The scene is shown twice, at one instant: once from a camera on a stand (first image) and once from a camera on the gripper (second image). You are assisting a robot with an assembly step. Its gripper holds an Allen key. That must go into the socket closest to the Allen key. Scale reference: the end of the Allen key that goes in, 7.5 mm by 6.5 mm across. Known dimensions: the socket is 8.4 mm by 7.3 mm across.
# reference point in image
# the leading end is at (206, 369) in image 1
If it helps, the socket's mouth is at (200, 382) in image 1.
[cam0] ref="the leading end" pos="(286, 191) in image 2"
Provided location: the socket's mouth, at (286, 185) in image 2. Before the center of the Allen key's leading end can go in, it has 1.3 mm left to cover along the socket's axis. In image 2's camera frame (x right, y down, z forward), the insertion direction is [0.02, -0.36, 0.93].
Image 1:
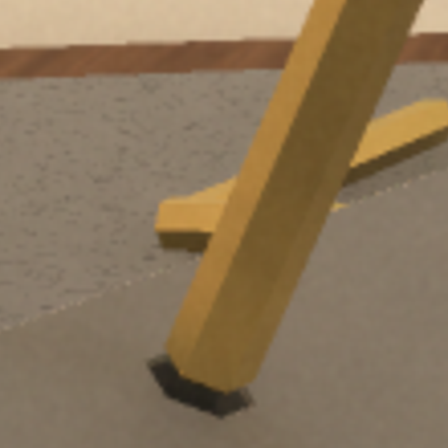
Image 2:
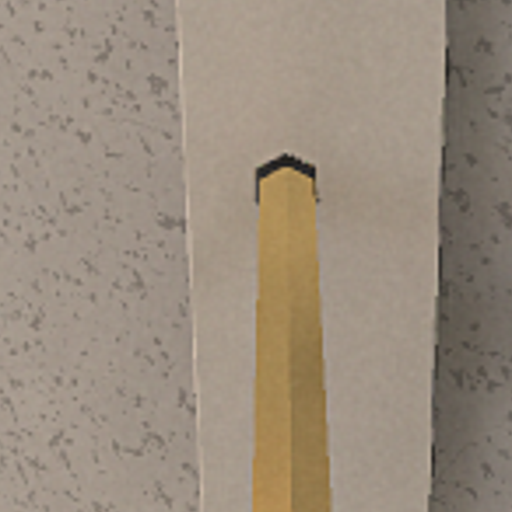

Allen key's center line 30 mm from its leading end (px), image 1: (350, 41)
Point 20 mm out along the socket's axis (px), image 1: (295, 168)
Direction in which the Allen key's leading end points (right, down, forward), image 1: [-0.39, 0.86, 0.32]
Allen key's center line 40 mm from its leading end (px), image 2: (290, 429)
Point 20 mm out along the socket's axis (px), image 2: (288, 285)
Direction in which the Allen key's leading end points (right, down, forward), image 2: [0.02, -0.36, 0.93]
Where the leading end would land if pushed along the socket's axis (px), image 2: (286, 185)
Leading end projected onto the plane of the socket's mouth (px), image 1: (200, 382)
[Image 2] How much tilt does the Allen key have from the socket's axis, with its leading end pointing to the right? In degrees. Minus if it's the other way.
0
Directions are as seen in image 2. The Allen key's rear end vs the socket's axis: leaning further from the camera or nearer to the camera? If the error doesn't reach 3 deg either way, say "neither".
neither
